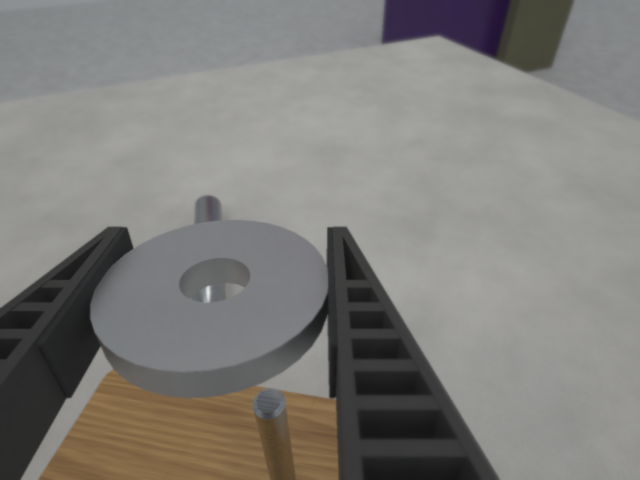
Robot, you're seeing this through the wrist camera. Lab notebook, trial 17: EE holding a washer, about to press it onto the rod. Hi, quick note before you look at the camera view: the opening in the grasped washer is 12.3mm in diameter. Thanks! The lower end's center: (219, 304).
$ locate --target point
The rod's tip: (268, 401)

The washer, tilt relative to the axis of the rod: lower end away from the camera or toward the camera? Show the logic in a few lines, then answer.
If it were straight, the washer would be seen about 42° from end-on
It's seen about 49° from end-on
Its rear end leans 49 - 42 = 7° away from the camera, so its lower end points toward the camera
=> toward

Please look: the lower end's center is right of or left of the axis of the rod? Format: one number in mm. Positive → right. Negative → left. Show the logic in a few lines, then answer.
Lower end at (219, 304), rod at (268, 401)
Gap along the axis ≈ 35.6 mm
Pushed straight on, it lands at (245, 402)
Its miss has a component of 23.2 px left
Scale that way ≈ 4.3 px/mm
Offset = 23.2 / 4.3 = 5.4 mm
=> -5.4

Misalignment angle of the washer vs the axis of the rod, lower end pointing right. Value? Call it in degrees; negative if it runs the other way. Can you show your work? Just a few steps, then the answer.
Lower end at (219, 304)
10 mm back along its center line: (211, 260)
If it were straight, that would be at (209, 265)
The difference has a component of 3.1 px right
At about 6.12 px/mm, that's 3.1 / 6.12 = 0.5 mm
Its rear end leans asin(0.5 / 10) = 3° that way, so its lower end points left
=> -3

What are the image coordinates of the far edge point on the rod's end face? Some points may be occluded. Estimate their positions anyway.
(266, 390)

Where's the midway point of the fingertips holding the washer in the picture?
(230, 251)

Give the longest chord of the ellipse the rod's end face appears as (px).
25

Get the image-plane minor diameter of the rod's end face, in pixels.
22

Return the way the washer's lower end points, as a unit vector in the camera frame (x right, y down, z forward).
[0.00, 0.83, 0.56]

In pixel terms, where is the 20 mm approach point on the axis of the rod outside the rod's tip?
(259, 352)

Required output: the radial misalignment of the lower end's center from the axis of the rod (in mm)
5.6
